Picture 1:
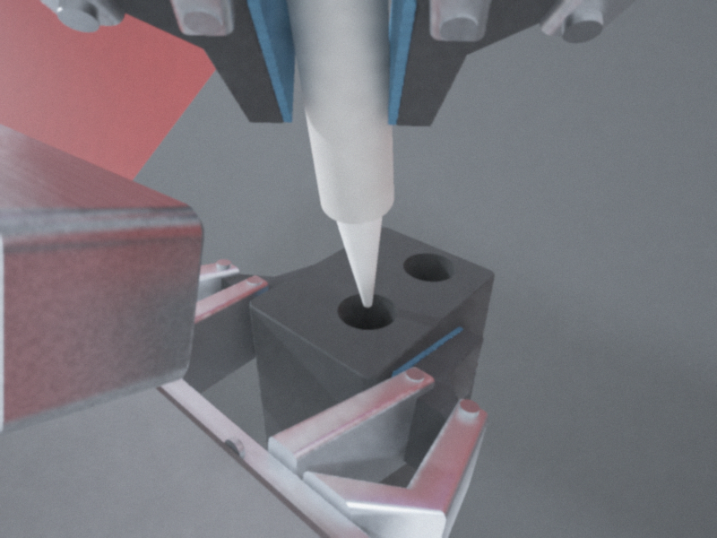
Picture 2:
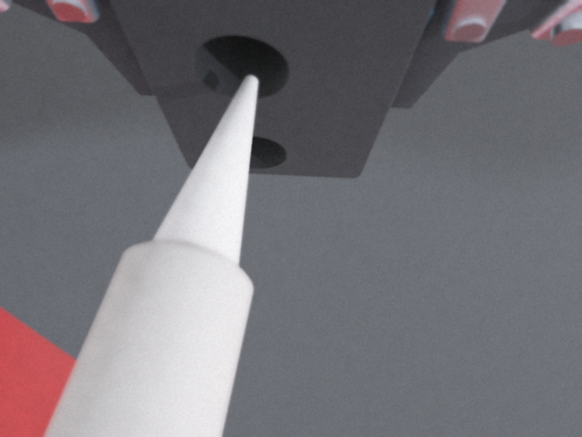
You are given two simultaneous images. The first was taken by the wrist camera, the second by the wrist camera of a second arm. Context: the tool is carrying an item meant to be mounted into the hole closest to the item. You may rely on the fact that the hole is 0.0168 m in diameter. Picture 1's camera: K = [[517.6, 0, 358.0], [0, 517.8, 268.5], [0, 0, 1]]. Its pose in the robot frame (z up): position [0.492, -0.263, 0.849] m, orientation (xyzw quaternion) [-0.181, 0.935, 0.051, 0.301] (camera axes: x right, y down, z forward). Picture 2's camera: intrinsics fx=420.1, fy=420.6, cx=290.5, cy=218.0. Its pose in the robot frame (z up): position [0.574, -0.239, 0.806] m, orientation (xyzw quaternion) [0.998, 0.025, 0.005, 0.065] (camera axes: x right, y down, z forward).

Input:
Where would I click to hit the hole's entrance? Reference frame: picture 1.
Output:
(367, 310)

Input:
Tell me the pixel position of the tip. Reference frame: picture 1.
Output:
(367, 303)

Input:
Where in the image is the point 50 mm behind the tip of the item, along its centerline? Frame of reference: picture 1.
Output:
(353, 160)

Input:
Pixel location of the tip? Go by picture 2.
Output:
(251, 81)

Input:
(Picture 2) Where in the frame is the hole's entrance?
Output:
(241, 70)

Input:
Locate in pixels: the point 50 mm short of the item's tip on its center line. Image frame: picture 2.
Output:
(161, 362)

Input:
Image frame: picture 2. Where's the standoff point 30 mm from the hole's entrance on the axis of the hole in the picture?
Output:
(225, 235)

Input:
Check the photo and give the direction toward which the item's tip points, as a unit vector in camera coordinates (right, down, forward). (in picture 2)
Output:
[0.15, -0.81, 0.57]

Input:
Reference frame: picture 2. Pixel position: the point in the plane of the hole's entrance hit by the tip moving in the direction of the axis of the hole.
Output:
(251, 78)

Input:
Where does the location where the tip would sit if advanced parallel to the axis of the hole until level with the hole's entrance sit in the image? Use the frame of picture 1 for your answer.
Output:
(367, 305)

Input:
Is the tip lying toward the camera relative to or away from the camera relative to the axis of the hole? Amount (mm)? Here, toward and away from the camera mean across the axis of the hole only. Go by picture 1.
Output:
away, 3 mm

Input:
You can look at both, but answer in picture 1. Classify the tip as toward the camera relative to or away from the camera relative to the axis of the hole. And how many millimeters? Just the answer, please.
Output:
away, 3 mm

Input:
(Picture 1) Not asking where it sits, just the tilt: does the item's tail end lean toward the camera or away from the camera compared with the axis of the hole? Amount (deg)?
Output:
toward, 16°

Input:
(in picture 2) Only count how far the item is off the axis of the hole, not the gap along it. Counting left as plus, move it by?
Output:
2 mm

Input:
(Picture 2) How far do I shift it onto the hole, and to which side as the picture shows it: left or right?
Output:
2 mm to the left
